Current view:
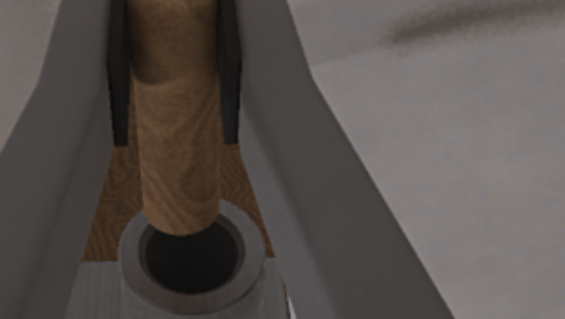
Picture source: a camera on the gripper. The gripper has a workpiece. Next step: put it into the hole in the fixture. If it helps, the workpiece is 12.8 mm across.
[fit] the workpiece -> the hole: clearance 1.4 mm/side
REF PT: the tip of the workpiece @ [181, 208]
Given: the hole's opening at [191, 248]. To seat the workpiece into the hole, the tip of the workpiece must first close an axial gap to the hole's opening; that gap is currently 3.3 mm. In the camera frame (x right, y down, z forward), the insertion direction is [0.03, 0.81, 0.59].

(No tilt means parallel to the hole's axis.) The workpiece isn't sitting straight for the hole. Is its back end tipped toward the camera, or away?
Away

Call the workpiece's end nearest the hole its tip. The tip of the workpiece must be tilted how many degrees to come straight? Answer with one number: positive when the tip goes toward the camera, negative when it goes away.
-3°

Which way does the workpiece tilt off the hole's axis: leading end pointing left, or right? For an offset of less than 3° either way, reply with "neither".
neither

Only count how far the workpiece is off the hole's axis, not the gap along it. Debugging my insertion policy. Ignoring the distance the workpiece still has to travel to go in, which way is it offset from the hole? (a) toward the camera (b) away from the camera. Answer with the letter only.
b

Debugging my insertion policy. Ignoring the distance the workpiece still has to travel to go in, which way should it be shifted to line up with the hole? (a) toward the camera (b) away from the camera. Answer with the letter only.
a
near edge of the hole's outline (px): [192, 289]
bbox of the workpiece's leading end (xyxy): [148, 184, 215, 234]
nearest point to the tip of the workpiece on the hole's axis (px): [191, 235]
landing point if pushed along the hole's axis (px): [182, 221]
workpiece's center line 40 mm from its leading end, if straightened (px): [176, 17]
